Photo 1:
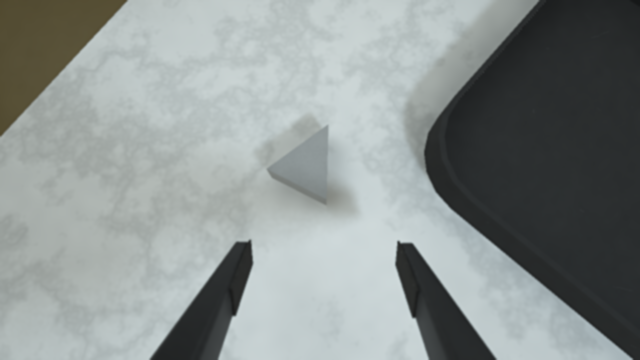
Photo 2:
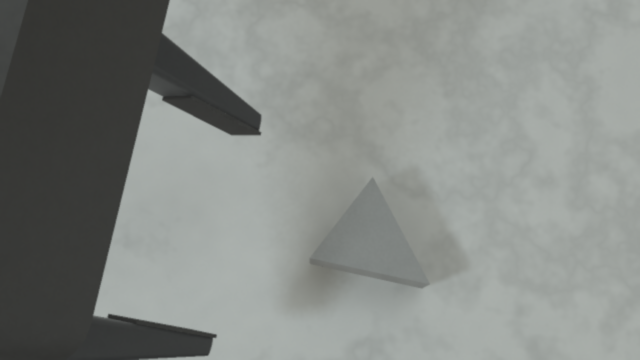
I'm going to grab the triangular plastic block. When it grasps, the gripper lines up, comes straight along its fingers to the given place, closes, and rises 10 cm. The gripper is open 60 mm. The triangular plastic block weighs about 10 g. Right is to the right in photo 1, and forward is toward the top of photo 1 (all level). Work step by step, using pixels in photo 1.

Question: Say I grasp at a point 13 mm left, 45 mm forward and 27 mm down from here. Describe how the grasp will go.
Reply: Open fingertips: [241, 166] and [355, 167]
Their height above the table: 10 mm
Way in: clear.
The fingers overlap it by 15 mm from their tips.
Width at the pads: 30 mm
Once gripped, the pads press on it head-on.
Weight: about 10 g
Center of mass: [308, 168]
The pads can hold that.
Answer: It's held firmly, and lifts cleanly.
